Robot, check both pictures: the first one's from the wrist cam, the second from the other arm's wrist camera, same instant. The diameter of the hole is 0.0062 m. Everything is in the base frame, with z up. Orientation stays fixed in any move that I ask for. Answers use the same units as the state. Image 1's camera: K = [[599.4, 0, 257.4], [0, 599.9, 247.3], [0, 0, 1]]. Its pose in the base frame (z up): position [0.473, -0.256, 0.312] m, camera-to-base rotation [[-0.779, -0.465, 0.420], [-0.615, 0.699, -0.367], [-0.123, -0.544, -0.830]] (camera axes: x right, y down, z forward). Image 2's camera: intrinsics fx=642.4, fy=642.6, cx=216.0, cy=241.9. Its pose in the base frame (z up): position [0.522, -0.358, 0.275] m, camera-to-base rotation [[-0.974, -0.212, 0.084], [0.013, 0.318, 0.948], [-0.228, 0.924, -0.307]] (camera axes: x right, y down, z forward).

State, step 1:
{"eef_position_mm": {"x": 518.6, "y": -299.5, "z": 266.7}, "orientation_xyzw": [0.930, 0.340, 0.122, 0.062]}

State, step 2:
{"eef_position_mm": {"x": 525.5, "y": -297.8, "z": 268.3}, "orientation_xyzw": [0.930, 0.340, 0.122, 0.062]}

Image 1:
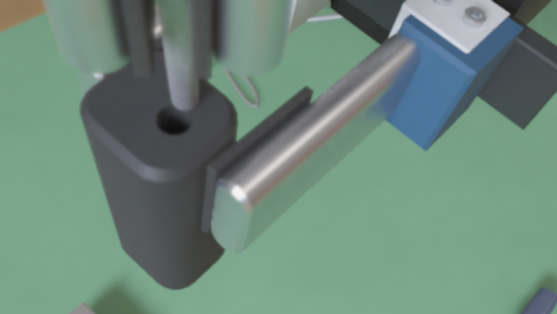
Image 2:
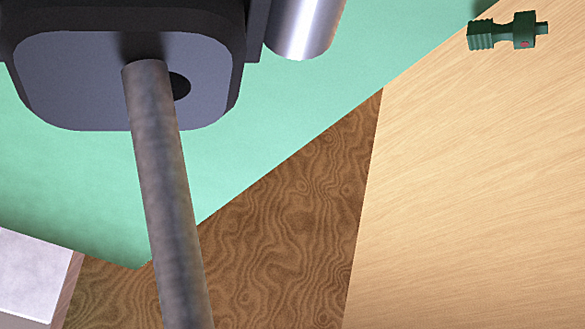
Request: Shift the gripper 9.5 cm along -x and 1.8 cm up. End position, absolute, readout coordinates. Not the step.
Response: {"x": 430.5, "y": -297.8, "z": 286.3}
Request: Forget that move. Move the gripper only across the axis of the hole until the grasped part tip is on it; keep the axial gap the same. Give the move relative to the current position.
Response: {"x": -1.2, "y": 4.3, "z": -0.4}
